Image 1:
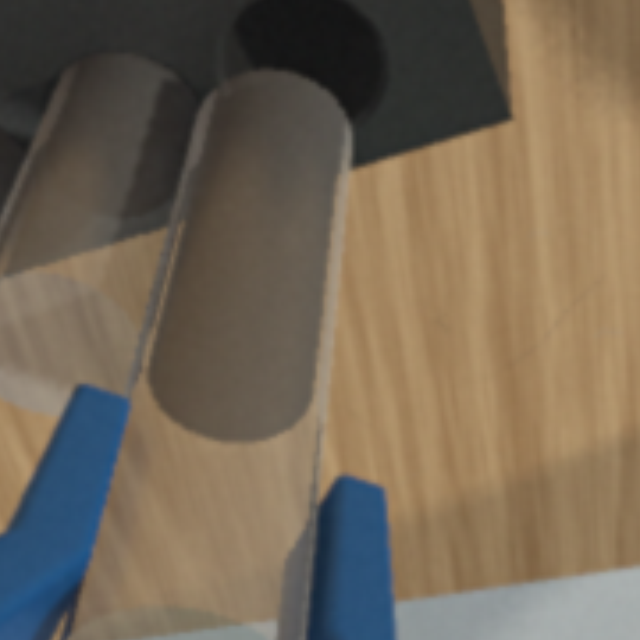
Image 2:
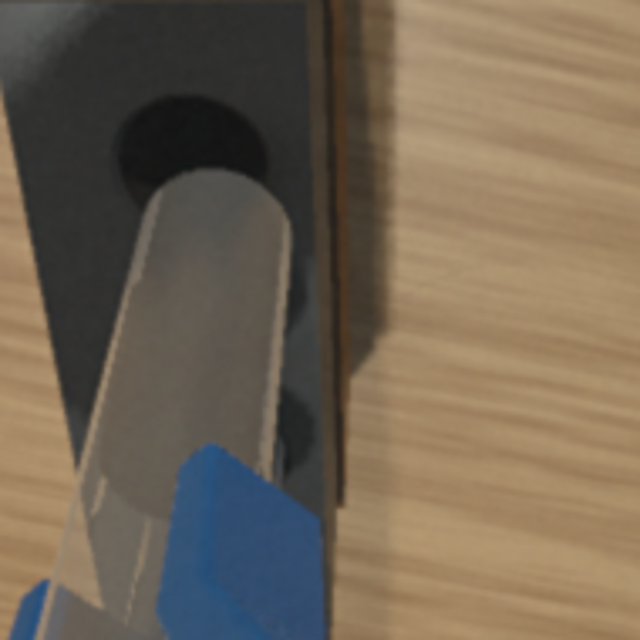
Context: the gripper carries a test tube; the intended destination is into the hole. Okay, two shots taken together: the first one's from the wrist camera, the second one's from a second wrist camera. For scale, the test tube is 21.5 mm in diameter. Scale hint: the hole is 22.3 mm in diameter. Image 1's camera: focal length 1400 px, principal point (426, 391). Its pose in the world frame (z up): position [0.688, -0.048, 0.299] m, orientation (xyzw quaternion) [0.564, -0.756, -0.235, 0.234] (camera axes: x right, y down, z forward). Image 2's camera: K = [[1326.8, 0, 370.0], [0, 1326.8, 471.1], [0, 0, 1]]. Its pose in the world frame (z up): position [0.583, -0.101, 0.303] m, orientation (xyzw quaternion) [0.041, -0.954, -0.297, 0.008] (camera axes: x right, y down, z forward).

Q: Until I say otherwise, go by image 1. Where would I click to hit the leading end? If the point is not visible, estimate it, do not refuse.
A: (274, 137)
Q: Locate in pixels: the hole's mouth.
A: (302, 67)
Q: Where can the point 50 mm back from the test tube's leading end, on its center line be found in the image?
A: (233, 370)
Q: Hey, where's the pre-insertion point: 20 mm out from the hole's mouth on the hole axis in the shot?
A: (290, 141)
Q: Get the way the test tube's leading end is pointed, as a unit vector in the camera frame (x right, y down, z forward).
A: [0.01, -0.65, 0.76]
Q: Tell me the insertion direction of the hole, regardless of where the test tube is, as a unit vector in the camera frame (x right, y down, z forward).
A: [0.01, -0.65, 0.76]
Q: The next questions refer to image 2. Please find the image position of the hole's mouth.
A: (192, 171)
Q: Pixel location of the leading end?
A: (217, 233)
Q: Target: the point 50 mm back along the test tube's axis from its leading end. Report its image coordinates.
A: (180, 453)
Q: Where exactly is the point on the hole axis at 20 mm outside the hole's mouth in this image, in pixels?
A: (176, 240)
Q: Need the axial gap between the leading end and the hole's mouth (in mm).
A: 9.3 mm
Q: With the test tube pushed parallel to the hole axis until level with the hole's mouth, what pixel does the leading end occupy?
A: (223, 201)
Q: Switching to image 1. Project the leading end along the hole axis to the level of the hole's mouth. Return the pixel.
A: (280, 103)
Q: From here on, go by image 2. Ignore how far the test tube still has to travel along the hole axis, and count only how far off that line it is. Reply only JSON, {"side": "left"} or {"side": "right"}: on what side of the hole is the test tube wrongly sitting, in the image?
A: {"side": "right"}
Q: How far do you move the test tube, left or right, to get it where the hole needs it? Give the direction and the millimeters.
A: 5.4 mm left
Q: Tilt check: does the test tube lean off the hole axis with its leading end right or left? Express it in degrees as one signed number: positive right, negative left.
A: 0
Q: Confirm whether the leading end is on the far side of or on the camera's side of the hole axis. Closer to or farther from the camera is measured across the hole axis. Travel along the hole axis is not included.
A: far side
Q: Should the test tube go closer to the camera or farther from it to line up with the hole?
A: Closer
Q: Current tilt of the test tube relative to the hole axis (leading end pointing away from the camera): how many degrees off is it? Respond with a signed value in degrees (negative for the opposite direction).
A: 0
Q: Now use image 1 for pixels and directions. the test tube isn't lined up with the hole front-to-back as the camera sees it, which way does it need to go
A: forward, toward the camera
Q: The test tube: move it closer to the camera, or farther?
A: Closer
